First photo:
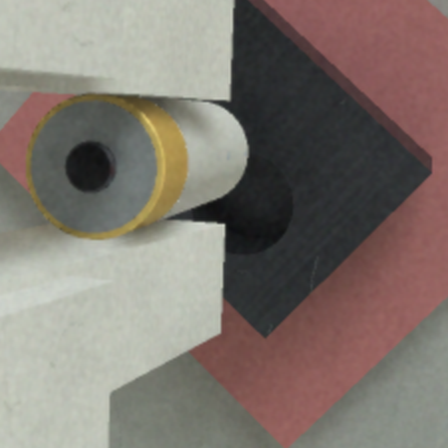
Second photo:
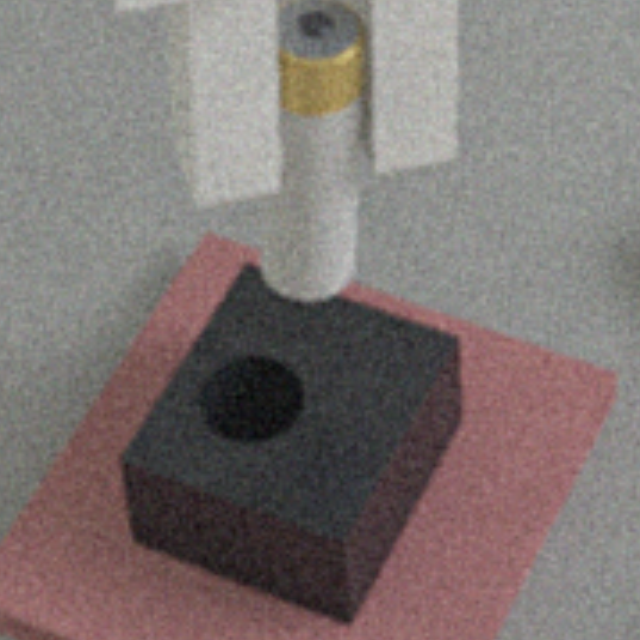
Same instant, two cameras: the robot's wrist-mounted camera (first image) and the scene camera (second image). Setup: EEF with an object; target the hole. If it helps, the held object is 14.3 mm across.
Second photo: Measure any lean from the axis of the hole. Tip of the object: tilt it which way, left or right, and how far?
5° to the right
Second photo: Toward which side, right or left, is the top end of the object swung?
right
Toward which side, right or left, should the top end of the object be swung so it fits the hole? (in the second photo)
left
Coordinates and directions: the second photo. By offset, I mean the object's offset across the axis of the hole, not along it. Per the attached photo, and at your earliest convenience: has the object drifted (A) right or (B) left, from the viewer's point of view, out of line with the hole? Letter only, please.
A
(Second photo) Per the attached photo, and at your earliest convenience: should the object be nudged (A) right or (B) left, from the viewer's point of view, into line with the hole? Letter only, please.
B
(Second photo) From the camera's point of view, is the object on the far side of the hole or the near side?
The far side
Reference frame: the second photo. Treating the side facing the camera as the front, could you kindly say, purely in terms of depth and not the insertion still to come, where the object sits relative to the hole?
Behind it
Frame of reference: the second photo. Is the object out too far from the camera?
Yes
